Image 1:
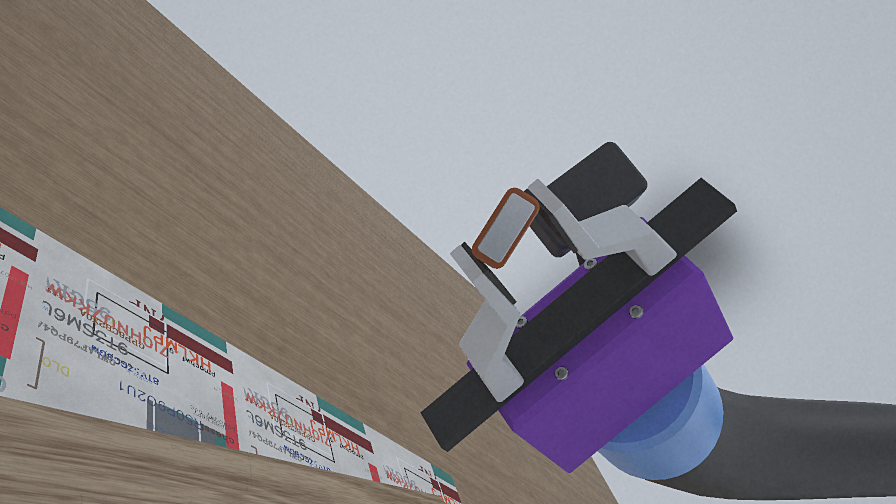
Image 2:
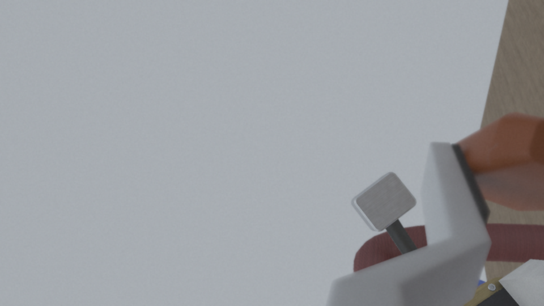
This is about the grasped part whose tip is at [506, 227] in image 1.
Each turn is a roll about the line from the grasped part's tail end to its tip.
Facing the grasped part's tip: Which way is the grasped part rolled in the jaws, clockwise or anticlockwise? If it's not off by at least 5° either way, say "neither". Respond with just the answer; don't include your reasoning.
anticlockwise
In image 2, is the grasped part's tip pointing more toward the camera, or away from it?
away
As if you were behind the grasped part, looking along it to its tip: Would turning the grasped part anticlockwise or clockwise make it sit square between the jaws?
anticlockwise
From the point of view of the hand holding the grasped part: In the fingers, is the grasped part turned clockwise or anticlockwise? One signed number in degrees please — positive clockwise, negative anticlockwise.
17
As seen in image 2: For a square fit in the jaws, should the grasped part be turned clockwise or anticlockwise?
anticlockwise
